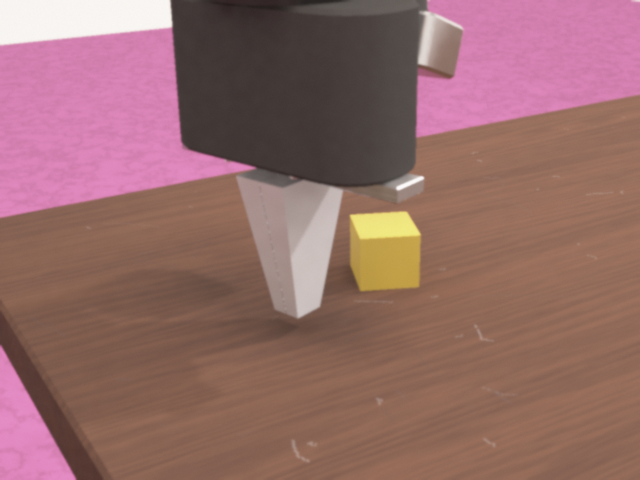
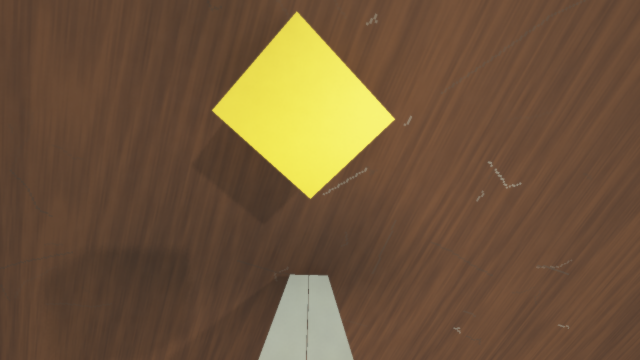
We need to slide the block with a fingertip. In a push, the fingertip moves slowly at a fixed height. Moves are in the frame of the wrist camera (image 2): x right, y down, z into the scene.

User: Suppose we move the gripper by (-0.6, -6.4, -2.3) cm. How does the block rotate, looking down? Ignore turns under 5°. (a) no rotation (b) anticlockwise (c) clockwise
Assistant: c

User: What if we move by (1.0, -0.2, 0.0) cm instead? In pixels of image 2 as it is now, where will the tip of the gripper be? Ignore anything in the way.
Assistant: (337, 284)
